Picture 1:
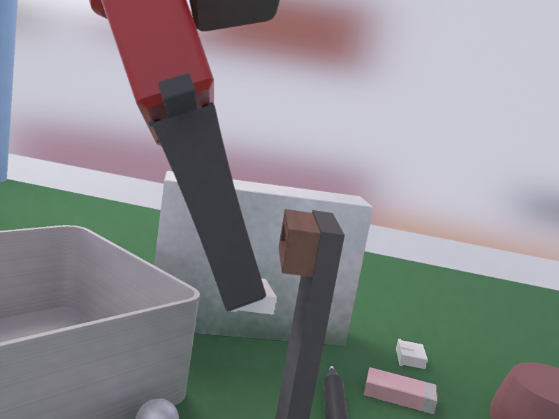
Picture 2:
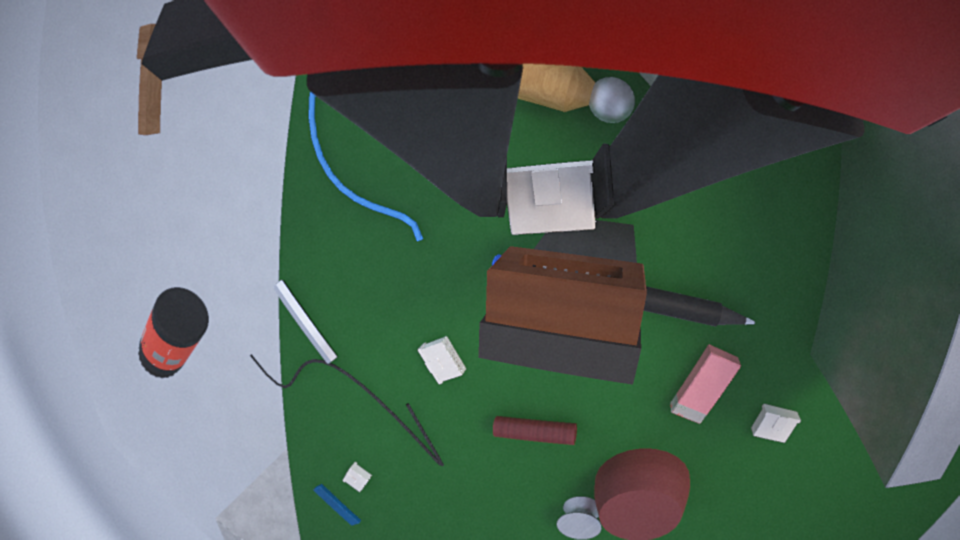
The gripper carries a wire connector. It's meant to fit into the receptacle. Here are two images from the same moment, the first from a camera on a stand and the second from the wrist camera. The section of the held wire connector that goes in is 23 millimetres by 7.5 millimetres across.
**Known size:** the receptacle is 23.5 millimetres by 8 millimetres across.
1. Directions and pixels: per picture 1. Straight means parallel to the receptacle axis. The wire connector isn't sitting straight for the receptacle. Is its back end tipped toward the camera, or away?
Toward
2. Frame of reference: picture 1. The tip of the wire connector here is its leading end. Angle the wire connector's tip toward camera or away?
toward
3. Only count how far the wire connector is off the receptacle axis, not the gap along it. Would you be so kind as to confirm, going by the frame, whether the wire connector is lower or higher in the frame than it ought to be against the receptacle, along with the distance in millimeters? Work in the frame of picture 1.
Lower, 24.4 mm
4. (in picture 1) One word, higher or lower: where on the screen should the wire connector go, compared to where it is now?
higher
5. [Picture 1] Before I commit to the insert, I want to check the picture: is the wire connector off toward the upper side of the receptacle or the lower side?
It's off toward the lower side in the picture.
